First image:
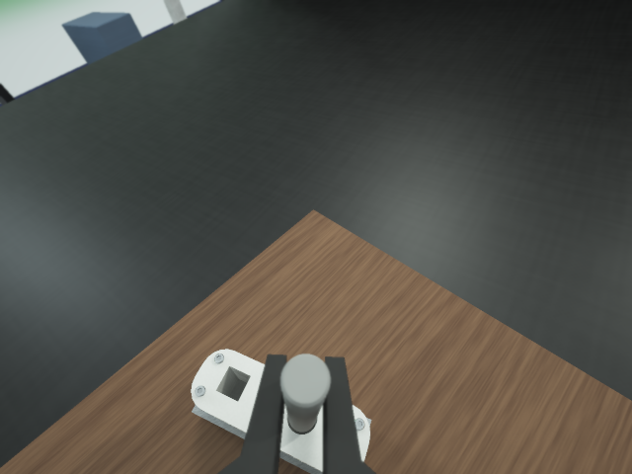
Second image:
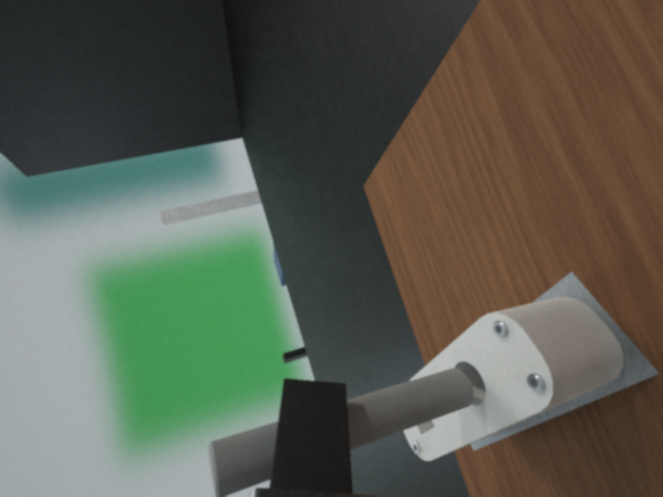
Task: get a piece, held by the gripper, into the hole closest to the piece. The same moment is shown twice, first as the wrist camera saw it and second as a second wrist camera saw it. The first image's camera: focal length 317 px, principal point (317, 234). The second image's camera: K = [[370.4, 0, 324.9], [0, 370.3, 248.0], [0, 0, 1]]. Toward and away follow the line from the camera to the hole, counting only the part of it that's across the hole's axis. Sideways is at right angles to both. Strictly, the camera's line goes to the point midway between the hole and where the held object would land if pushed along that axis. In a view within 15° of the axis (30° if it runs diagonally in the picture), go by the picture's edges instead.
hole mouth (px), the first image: (302, 416)
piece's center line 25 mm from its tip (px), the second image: (386, 411)
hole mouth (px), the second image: (468, 383)
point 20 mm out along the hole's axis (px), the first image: (302, 409)
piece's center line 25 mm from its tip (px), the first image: (303, 407)
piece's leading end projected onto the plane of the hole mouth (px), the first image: (302, 417)
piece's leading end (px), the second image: (460, 386)
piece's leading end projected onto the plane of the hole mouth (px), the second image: (469, 383)
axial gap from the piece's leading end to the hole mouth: 3 mm
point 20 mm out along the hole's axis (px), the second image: (412, 401)
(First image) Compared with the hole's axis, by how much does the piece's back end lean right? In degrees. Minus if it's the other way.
0
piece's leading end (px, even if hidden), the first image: (302, 416)
